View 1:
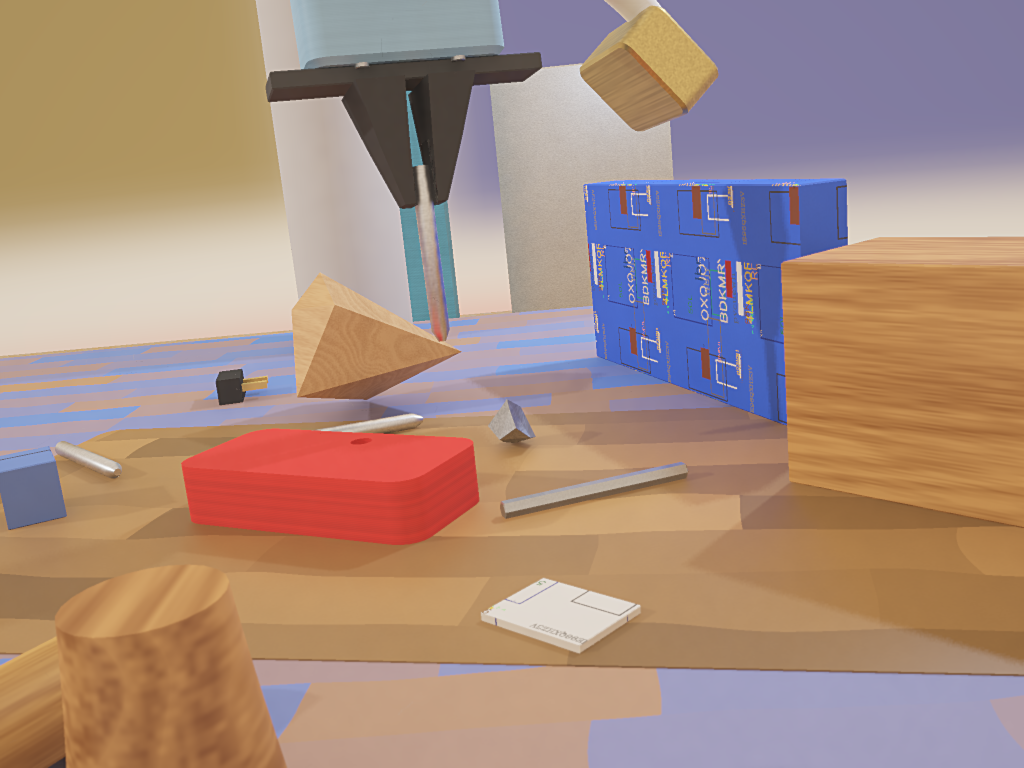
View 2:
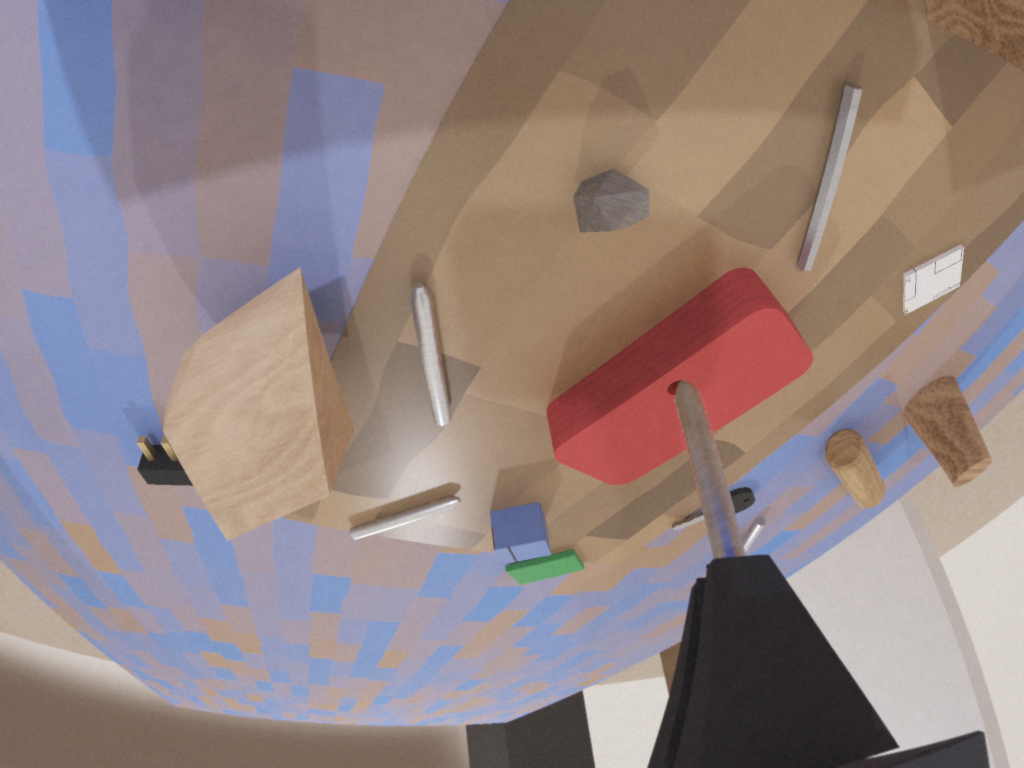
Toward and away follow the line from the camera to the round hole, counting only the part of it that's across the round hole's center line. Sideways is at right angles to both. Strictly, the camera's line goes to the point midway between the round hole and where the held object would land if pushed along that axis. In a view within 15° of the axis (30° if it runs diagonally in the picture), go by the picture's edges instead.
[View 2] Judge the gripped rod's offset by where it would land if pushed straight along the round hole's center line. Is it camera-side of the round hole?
Yes.
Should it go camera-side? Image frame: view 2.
No.
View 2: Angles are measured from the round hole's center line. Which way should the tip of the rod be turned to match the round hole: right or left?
Left
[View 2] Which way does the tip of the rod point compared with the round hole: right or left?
Right
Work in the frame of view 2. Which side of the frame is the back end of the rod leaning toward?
Left
